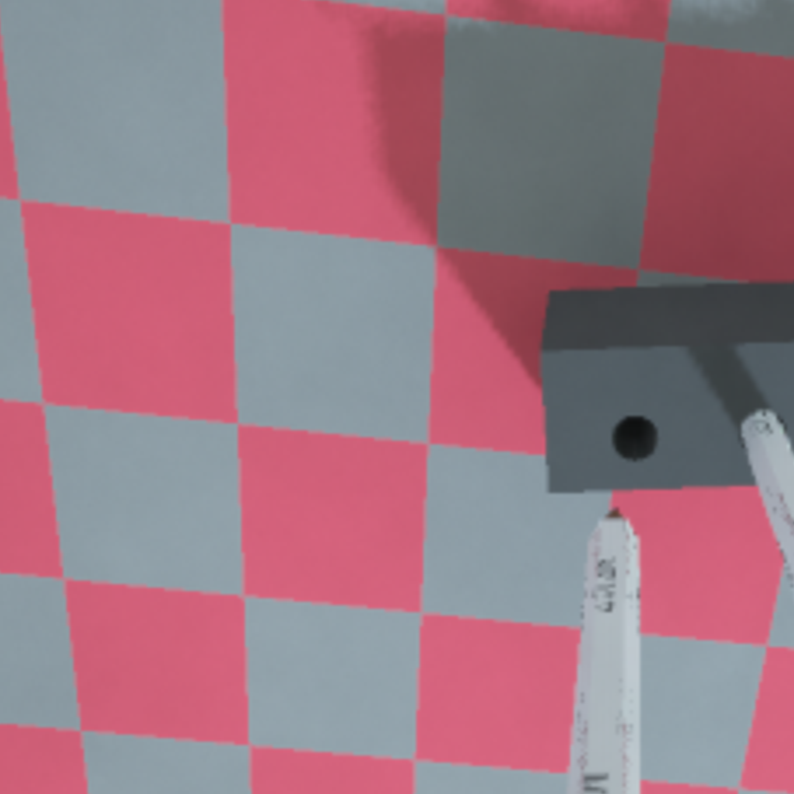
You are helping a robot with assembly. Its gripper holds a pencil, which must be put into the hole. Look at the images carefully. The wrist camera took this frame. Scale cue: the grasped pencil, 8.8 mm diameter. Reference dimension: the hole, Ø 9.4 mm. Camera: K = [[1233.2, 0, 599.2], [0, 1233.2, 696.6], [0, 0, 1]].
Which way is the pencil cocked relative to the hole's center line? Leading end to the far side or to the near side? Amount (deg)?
0°
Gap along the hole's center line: 24.0 mm
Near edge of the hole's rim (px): x=633, y=415
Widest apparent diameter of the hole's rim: 47 px
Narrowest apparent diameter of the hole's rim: 45 px
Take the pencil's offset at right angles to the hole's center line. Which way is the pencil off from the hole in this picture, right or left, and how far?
Left, 4.8 mm
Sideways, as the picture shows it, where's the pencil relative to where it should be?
Too far left
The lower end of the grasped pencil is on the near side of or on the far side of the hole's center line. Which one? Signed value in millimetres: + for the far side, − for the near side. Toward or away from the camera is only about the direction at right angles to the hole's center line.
5.5
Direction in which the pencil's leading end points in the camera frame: [0.03, -0.50, 0.87]
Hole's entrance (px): x=635, y=438
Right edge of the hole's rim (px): x=658, y=436
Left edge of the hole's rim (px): x=611, y=440
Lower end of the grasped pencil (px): x=615, y=509
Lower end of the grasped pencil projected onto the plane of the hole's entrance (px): x=613, y=466
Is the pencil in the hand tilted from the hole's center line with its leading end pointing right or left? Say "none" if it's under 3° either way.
none
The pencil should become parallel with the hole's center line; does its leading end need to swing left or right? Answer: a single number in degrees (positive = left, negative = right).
2
